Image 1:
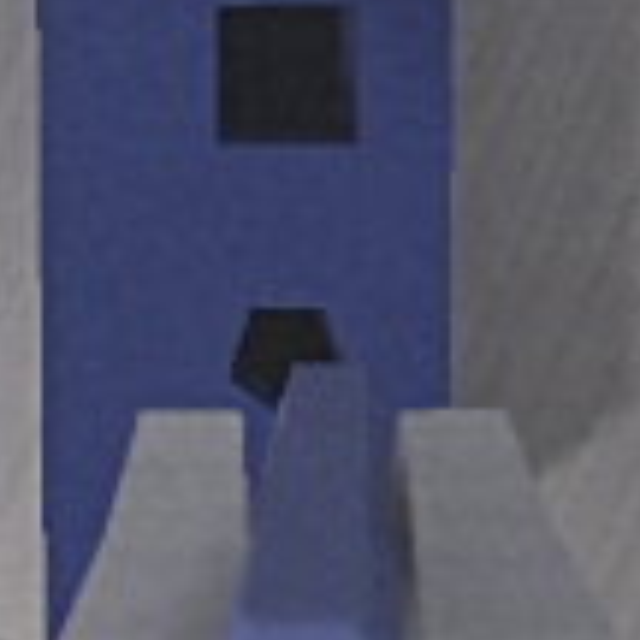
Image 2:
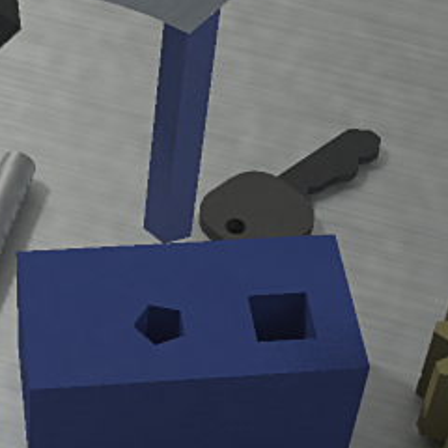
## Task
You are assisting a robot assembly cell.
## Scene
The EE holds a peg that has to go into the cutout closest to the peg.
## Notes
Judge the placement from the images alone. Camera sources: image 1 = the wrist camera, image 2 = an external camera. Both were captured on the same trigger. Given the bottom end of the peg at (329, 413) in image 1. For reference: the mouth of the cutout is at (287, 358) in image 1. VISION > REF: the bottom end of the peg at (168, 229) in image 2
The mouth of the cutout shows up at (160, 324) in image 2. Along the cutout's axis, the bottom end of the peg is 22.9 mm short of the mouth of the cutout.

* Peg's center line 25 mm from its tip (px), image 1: (324, 467)
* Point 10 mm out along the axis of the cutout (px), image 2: (164, 282)
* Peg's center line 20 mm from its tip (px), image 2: (180, 120)
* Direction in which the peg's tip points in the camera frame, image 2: [-0.08, 0.68, 0.73]
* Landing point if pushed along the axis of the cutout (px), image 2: (158, 329)
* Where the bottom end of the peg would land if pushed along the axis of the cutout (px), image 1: (302, 363)
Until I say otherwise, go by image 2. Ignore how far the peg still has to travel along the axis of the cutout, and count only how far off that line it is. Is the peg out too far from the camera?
No
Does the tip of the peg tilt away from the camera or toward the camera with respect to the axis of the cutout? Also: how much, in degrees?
6 degrees toward
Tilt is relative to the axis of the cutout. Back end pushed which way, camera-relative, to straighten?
Toward the camera.
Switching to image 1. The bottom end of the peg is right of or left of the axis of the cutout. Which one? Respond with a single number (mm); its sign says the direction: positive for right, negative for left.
1.0
